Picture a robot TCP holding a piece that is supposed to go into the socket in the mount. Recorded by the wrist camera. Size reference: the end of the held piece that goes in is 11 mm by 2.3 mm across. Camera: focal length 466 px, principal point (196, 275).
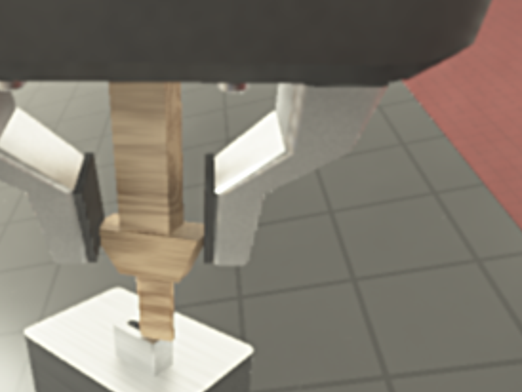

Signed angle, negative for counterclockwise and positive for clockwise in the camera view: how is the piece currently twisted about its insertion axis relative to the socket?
-18.8°

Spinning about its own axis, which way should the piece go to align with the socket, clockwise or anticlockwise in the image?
It should go clockwise.

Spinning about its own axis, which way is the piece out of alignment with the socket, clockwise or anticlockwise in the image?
It's out anticlockwise.

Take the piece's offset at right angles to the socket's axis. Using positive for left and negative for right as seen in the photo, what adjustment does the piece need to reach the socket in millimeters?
+4 mm

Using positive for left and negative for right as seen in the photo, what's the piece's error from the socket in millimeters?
-4 mm

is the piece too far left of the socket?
no

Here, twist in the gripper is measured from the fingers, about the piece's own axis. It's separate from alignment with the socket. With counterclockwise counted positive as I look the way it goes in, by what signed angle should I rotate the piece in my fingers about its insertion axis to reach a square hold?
20.7°

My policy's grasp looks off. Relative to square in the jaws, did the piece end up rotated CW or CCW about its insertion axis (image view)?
CW

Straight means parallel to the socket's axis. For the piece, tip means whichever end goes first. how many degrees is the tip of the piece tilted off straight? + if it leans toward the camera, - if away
+1.6°

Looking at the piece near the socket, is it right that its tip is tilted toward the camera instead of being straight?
Yes

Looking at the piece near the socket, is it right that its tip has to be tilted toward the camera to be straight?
No

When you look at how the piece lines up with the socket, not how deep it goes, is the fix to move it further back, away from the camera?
Yes
